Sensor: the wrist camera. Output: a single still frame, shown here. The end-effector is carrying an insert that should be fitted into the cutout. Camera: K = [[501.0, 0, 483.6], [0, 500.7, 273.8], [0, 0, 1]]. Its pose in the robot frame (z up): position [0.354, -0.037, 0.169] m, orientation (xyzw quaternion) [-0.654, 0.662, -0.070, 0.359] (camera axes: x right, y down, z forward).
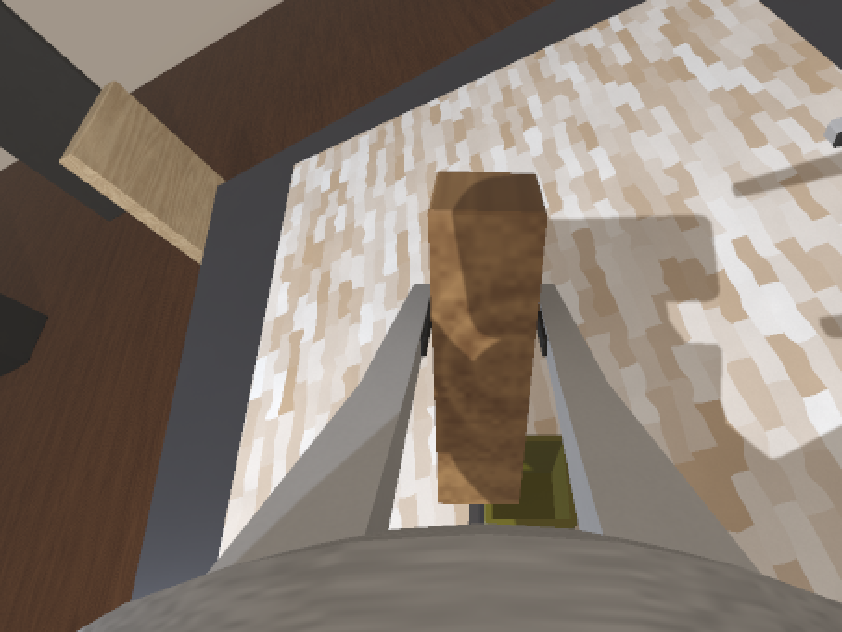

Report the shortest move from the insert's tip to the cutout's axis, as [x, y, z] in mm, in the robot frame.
[1.8, -15.8, -6.7]
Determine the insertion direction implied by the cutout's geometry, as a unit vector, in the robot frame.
[-0.05, 0.38, -0.92]
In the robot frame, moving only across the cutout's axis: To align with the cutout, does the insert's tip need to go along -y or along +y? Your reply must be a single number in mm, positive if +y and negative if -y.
-15.8
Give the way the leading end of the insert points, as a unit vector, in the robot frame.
[-0.41, 0.33, -0.85]
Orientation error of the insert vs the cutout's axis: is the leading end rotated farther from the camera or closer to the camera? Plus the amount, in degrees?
closer, 21°
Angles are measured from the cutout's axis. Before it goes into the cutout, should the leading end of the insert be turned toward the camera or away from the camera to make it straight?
away
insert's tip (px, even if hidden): (478, 470)
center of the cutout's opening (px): (529, 478)
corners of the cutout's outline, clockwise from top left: (491, 441), (562, 441), (570, 518), (492, 518)
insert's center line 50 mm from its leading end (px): (482, 353)
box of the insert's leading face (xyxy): [440, 441, 516, 503]
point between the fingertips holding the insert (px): (484, 289)
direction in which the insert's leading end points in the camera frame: [-0.03, 0.86, 0.52]
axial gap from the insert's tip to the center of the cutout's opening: 7.9 mm
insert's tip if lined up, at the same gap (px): (531, 471)
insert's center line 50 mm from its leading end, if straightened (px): (477, 411)
